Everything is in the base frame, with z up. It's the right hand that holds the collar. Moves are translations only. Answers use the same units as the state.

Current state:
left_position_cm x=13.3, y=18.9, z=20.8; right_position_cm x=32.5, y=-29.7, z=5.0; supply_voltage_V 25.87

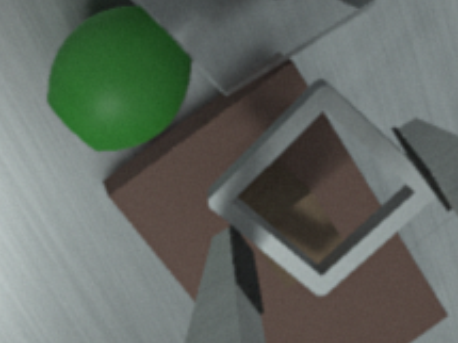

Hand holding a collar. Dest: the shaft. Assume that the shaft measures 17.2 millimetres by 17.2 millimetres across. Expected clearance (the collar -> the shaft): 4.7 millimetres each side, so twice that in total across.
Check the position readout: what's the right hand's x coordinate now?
32.5
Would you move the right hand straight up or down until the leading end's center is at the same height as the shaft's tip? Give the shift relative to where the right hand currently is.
x=0.0, y=0.0, z=-0.7
